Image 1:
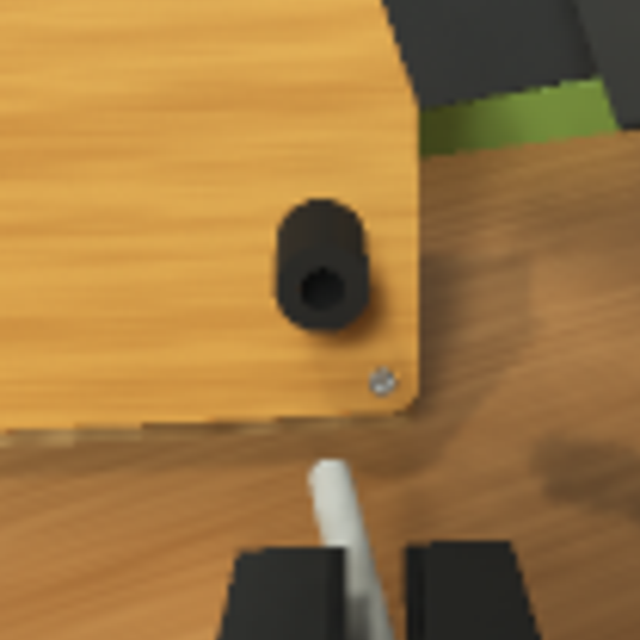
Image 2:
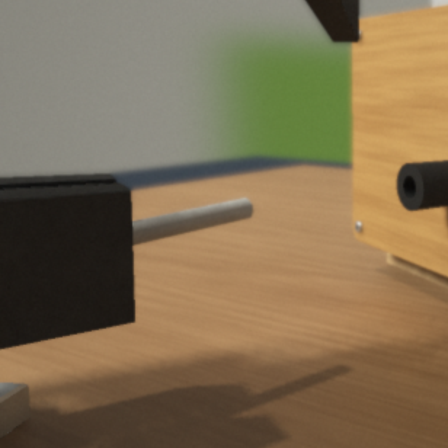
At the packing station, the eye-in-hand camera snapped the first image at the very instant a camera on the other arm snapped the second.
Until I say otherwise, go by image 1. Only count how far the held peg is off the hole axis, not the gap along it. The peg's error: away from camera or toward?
Away from the camera.
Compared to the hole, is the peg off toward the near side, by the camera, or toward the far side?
Toward the far side, 1.0 mm.
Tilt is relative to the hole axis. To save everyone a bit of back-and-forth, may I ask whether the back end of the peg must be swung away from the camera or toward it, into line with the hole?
Toward
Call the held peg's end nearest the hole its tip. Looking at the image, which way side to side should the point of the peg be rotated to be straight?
Right
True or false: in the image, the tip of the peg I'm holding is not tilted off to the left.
False
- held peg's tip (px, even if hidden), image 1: (328, 474)
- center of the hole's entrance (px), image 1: (322, 289)
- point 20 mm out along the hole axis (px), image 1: (325, 364)
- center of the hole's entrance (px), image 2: (409, 187)
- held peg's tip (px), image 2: (249, 207)
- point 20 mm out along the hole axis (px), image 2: (341, 194)
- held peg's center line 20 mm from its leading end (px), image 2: (154, 228)
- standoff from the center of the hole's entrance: 42.4 mm
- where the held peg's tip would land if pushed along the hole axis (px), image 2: (409, 190)
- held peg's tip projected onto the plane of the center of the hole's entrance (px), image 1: (322, 296)
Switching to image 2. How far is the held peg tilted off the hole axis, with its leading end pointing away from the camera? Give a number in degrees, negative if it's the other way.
7
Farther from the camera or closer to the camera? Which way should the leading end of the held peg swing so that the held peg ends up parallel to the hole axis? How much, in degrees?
closer, 7 deg
